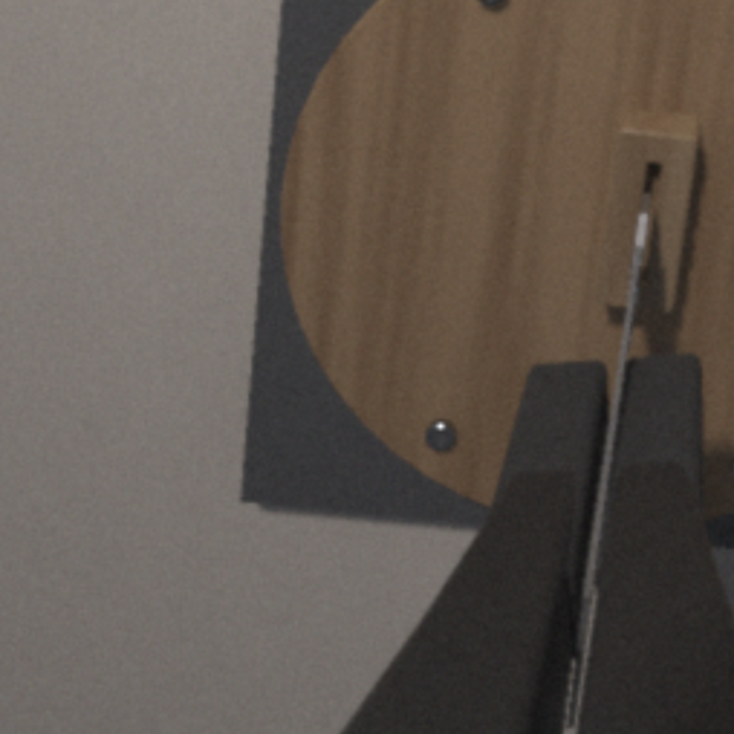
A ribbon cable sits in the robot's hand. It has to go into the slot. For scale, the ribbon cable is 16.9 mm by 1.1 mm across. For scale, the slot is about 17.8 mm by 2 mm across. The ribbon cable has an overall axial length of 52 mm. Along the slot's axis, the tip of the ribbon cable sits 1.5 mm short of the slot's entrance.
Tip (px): [640, 244]
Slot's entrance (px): [646, 223]
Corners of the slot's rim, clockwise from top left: [647, 163], [662, 165], [644, 282], [630, 280]
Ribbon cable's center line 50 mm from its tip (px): [582, 635]
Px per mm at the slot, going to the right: 7.2
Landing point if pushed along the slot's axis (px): [641, 238]
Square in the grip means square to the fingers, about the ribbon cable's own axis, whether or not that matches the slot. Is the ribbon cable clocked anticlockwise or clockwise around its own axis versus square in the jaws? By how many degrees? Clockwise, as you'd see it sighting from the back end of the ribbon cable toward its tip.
Clockwise, 10°
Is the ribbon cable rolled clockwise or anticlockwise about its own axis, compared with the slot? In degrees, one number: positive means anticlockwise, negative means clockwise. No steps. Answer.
1
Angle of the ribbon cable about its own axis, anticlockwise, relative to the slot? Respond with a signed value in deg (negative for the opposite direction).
1
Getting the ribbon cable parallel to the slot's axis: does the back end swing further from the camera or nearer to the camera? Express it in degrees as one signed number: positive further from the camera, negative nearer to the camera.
-9
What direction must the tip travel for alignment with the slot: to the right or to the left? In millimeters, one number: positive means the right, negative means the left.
0.4
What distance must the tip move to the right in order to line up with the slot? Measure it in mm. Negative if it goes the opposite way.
0.4
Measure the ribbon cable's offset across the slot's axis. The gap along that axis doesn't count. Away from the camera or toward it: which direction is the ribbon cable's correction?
Toward the camera.
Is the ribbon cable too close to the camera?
No.
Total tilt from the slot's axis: 9°
